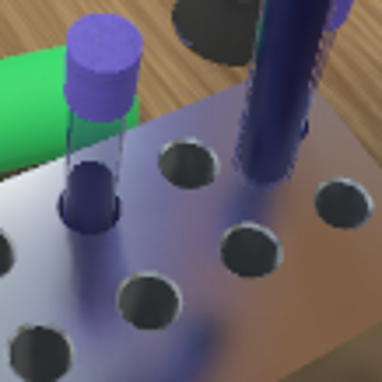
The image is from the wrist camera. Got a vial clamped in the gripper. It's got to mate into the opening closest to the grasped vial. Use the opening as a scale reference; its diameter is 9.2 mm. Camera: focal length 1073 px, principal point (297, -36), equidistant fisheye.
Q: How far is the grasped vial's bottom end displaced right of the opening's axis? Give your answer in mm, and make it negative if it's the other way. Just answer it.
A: -2.2
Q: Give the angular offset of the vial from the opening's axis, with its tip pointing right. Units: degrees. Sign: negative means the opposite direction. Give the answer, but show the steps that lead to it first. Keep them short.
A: Tip at (262, 168)
30 mm back along its center line: (294, 22)
If it were straight, that would be at (307, 27)
The difference has a component of 14.5 px left
At about 8.56 px/mm, that's 14.5 / 8.56 = 1.7 mm
Its back end leans asin(1.7 / 30) = 3° that way, so its tip points right
Answer: 3
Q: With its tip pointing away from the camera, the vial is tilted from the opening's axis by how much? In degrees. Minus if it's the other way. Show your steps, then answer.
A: Tip at (262, 168)
30 mm back along its center line: (294, 22)
If it were straight, that would be at (307, 27)
The difference has a component of 1.0 px farther from the camera
At about 6.29 px/mm, that's 1.0 / 6.29 = 0.2 mm
Its back end leans asin(0.2 / 30) = 0° that way
Answer: 0
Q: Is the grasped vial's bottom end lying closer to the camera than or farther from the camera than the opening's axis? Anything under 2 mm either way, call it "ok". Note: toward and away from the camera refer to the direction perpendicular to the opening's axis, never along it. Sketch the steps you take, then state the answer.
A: Tip at (262, 168), opening at (250, 250)
Gap along the axis ≈ 27.2 mm
Pushed straight in, it lands at (232, 260)
Its miss has a component of 14.9 px closer to the camera
Scale that way ≈ 5.39 px/mm
Offset = 14.9 / 5.39 = 2.8 mm
Answer: closer
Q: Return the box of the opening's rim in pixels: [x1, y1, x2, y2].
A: [222, 226, 278, 275]
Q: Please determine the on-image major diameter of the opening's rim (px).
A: 58
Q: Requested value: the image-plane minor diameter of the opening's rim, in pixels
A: 49
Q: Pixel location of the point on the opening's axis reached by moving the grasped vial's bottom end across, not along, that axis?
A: (282, 157)
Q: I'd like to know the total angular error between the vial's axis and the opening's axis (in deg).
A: 3
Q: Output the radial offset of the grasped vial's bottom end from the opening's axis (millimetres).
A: 3.5
